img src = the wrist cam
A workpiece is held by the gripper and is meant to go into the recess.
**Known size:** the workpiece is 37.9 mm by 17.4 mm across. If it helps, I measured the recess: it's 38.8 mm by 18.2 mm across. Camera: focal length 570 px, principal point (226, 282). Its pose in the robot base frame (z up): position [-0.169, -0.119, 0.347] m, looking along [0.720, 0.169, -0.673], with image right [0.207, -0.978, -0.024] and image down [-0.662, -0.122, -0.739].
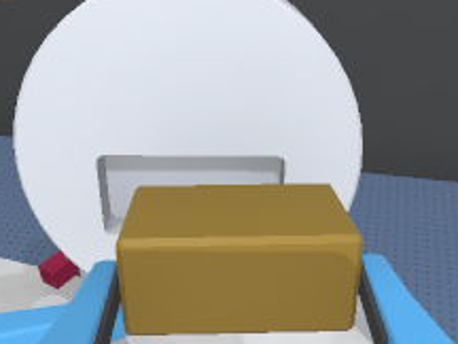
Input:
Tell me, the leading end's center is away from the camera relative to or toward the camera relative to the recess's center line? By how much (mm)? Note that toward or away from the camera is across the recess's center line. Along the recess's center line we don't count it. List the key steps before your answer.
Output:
Leading end at (233, 225), recess at (191, 197)
Gap along the axis ≈ 10.0 mm
Pushed straight in, it lands at (232, 203)
Its miss has a component of 5.1 px away from the camera
Scale that way ≈ 4.33 px/mm
Offset = 5.1 / 4.33 = 1.2 mm
Answer: away, 1.2 mm

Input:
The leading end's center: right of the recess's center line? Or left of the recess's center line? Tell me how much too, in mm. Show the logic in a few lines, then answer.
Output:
Leading end at (233, 225), recess at (191, 197)
Gap along the axis ≈ 10.0 mm
Pushed straight in, it lands at (232, 203)
Its miss has a component of 41.3 px right
Scale that way ≈ 4.71 px/mm
Offset = 41.3 / 4.71 = 8.8 mm
Answer: right, 8.8 mm

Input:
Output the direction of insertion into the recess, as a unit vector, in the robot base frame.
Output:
[0.96, 0.22, -0.17]

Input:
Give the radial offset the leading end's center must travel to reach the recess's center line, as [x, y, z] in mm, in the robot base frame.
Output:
[-1.6, 8.5, 1.8]

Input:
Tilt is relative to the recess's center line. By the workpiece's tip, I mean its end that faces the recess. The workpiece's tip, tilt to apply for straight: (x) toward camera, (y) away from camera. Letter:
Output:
x

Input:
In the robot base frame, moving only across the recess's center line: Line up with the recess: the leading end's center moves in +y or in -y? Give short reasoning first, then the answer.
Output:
Move right ≈ -8.8 mm, along [0.21, -0.98, -0.07]
Move away from the camera ≈ -1.2 mm, along [-0.18, 0.03, -0.98]
y: -8.8 × -0.98 + -1.2 × 0.03 = 8.6 mm
Answer: +y

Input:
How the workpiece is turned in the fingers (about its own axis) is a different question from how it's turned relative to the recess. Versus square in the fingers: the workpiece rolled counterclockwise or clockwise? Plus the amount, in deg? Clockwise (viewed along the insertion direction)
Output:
clockwise, 1°

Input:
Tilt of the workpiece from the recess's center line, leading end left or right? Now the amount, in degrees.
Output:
left, 1°

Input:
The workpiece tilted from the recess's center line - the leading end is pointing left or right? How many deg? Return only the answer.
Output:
left, 1°

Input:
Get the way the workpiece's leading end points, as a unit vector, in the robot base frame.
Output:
[0.94, 0.23, -0.25]

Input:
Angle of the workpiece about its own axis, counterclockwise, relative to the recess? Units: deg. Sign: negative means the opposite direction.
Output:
1

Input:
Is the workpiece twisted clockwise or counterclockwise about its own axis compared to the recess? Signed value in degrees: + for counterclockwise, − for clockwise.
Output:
1

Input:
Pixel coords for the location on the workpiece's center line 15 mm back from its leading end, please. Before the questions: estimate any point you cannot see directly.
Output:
(236, 257)

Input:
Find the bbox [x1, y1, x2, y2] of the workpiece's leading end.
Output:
[139, 186, 326, 261]

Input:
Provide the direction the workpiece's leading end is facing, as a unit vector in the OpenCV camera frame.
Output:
[-0.03, -0.47, 0.88]
